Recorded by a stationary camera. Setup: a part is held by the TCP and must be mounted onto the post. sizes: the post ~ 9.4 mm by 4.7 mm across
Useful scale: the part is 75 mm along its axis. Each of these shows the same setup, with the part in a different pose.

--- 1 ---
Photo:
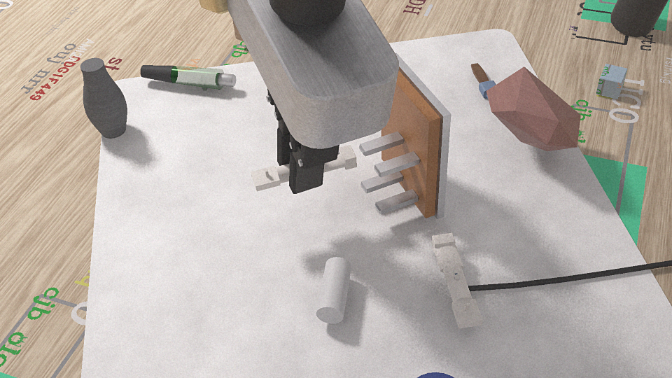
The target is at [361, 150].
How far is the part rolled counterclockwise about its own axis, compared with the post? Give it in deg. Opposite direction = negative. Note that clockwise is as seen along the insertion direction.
-2
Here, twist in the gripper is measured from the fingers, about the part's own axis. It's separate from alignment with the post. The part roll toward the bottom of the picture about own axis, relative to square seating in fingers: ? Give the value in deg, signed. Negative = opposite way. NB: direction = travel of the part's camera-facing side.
-11
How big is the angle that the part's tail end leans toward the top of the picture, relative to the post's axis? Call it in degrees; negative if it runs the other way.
4
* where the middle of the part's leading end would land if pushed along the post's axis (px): [361, 153]
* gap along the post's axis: 6.2 mm

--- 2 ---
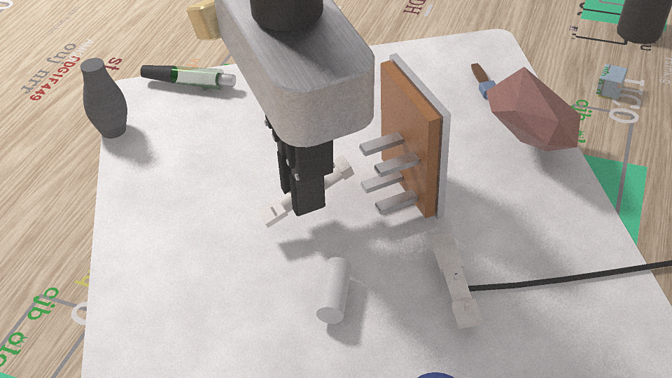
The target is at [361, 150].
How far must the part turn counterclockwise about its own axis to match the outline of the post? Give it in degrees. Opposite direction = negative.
4
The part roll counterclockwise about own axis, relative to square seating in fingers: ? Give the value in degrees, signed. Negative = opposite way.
-1
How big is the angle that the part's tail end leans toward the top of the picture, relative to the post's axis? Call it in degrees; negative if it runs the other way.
-14
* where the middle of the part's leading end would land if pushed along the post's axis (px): [359, 160]
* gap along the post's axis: 9.3 mm

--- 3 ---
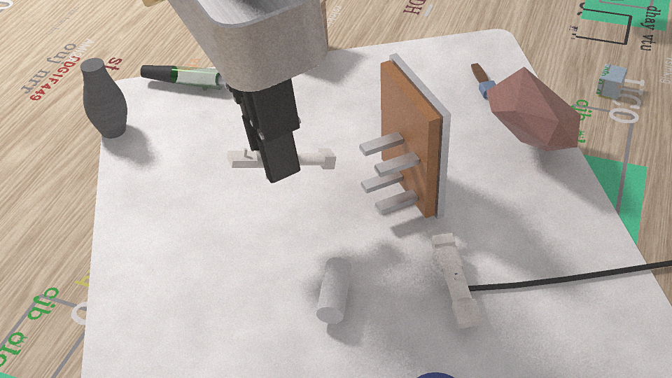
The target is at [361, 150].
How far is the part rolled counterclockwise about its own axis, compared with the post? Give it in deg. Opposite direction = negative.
11
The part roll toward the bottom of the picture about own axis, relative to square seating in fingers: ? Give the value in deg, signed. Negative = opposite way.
-9
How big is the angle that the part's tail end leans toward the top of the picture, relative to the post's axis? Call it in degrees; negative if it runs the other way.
17
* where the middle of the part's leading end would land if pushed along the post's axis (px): [361, 148]
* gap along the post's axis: 23.1 mm

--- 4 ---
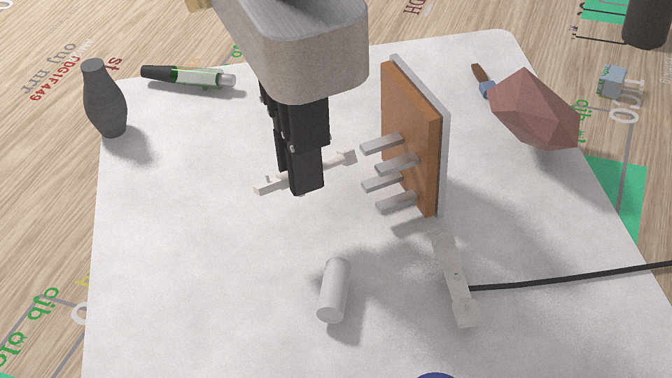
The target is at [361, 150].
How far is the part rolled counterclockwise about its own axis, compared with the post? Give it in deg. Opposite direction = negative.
31
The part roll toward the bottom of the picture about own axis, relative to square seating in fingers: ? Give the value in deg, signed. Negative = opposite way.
-31
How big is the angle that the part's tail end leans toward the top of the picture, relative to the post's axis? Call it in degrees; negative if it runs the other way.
-2
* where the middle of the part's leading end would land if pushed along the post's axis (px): [363, 150]
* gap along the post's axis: 8.8 mm

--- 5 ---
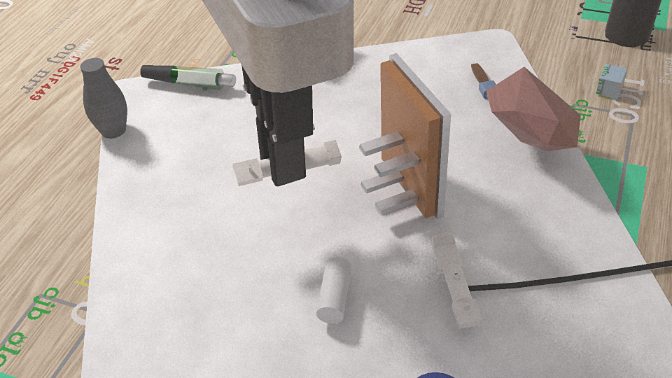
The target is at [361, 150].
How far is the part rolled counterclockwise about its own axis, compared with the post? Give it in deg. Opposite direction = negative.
-19
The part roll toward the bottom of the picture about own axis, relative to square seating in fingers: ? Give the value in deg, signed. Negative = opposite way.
18
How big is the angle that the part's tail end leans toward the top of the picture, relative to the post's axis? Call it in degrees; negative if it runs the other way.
6
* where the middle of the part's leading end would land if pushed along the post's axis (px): [361, 143]
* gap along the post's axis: 18.3 mm

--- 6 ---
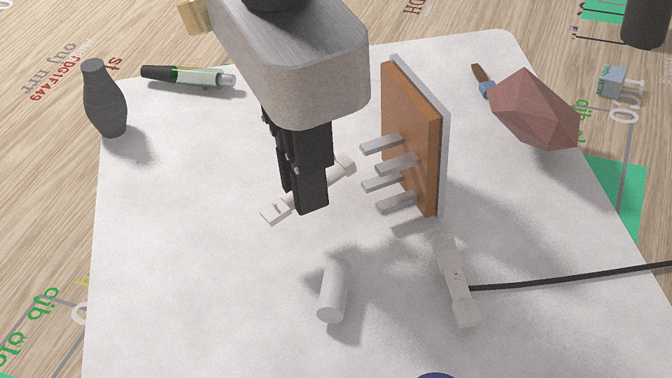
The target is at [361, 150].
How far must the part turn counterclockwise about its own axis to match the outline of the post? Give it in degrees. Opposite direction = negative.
-1
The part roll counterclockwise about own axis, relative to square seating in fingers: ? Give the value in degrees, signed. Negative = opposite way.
1
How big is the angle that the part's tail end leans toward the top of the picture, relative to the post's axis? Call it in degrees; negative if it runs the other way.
-14
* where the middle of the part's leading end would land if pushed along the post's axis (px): [364, 156]
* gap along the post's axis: 11.0 mm

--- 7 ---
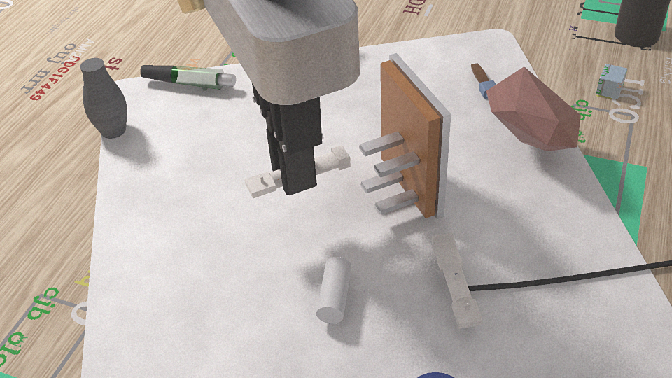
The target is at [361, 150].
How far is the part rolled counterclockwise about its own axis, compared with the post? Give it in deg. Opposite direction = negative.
0
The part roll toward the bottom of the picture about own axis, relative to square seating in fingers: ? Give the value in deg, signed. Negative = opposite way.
0
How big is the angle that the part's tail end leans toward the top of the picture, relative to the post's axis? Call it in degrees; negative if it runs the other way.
0
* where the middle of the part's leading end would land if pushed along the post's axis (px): [361, 150]
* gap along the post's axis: 12.0 mm

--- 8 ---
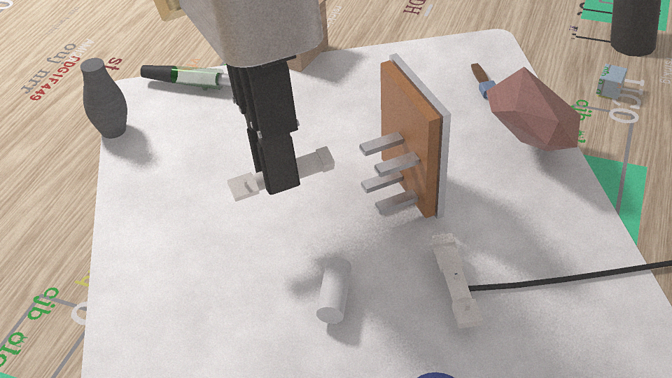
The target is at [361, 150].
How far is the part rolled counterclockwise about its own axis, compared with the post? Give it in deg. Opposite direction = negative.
-17
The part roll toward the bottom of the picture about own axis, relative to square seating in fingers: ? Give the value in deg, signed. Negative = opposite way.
28
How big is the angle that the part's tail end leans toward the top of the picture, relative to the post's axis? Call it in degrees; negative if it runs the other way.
0
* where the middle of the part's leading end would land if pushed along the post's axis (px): [361, 147]
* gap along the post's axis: 24.3 mm
